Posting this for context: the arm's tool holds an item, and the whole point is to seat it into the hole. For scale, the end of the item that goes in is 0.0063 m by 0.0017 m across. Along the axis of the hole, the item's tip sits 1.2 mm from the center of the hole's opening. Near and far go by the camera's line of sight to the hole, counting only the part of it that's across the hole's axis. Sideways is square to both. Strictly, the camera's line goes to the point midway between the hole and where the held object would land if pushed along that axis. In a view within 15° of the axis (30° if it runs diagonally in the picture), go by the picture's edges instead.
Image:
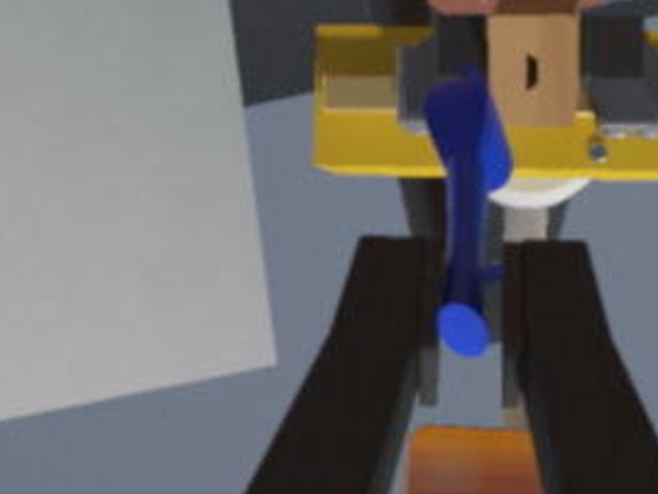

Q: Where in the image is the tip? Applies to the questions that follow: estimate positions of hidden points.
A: (471, 73)
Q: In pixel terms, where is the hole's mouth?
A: (531, 72)
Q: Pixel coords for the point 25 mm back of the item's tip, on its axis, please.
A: (468, 165)
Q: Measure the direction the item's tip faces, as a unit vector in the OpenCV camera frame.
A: [0.00, -0.65, 0.76]
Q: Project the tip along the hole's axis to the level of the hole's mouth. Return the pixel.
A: (472, 71)
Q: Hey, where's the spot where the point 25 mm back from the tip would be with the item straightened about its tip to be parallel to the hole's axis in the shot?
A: (449, 116)
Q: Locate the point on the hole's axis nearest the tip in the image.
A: (531, 73)
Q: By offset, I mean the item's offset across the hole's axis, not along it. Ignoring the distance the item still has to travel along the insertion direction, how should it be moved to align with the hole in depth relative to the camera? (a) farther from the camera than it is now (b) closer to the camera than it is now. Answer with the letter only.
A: b
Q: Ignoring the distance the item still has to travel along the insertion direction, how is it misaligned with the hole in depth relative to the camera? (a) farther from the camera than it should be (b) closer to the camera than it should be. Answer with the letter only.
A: a
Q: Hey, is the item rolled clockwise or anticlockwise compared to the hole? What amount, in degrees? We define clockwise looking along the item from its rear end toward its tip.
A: anticlockwise, 13°
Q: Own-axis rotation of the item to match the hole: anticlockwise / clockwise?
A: clockwise
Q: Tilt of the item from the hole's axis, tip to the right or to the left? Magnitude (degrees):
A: left, 13°
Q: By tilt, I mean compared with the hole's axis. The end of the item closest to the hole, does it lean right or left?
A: It leans left.
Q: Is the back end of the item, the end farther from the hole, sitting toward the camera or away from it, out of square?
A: Away from it
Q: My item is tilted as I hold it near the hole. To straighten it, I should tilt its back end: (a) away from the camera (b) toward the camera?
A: b
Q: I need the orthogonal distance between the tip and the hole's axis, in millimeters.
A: 10.4 mm
